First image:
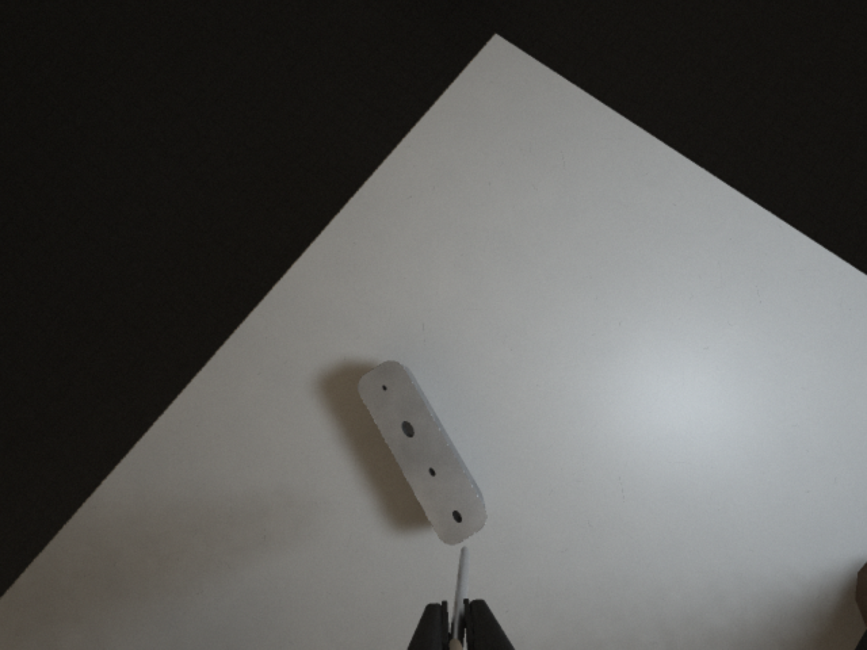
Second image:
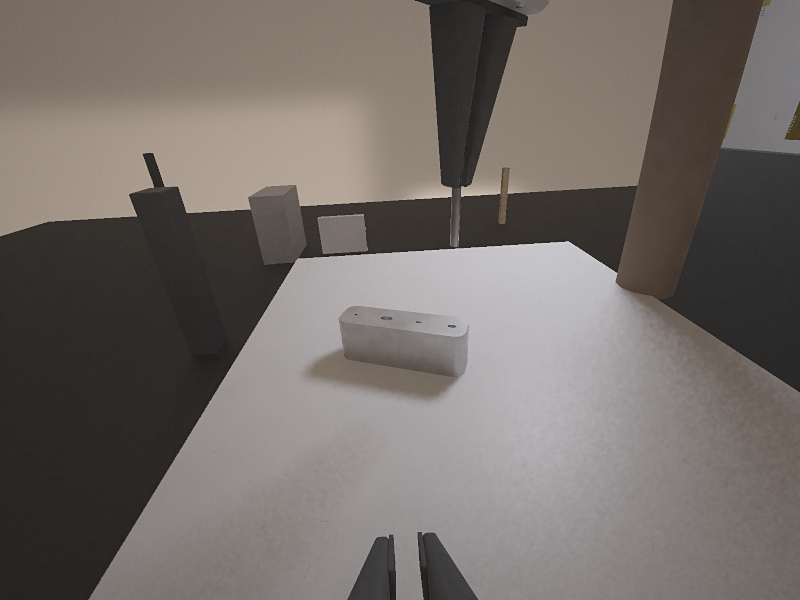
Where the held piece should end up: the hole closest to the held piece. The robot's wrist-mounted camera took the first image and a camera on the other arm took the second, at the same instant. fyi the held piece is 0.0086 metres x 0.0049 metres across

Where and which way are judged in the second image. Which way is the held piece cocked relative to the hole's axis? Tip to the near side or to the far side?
Far side

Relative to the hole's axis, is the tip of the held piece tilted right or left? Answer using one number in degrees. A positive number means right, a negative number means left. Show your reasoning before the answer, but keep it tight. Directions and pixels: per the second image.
Tip at (454, 245)
30 mm back along its center line: (455, 212)
If it were straight, that would be at (454, 211)
The difference has a component of 0.7 px right
At about 1.21 px/mm, that's 0.7 / 1.21 = 0.6 mm
Its tail end leans asin(0.6 / 30) = 1° that way, so its tip points left
Answer: -1

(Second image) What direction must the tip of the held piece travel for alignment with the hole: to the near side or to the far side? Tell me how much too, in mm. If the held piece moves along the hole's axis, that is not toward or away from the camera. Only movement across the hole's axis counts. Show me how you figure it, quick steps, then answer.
The second image: tip at (454, 245), hole at (451, 326)
The first image: tip at (465, 555), hole at (457, 516)
Let g be the gap along the axis, d the offset away from the second image's camera, and s the offset to the right in the second image
s ≈ 0.7 mm
In the second image it looks 70.5 mm out along the axis: 0.85 g + 0.52 d = 70.5
In the first image it looks 17.3 mm out along the axis: 0.26 g - 0.66 d + 0.71 s = 17.3
Solving: g = 79.4 mm, d = 5.8 mm
Answer: 5.8 mm to the near side

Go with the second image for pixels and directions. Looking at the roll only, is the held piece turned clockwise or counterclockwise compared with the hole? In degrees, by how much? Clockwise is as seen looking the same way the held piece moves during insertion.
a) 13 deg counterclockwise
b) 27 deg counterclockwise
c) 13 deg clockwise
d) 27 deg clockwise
d

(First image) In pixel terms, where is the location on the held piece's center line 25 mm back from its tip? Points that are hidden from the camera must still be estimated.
(462, 581)

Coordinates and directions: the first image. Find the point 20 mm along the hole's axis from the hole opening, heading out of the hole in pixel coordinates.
(457, 525)

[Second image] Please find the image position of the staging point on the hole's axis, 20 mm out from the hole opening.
(452, 308)

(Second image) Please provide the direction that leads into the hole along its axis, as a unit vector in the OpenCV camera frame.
[0.05, 0.89, 0.45]

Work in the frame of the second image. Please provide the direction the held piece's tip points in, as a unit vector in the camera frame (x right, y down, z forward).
[0.04, 0.84, 0.54]

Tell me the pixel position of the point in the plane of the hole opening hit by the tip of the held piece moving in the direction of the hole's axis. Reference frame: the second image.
(452, 323)

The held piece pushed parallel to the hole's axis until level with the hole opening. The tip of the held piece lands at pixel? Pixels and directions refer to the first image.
(463, 511)
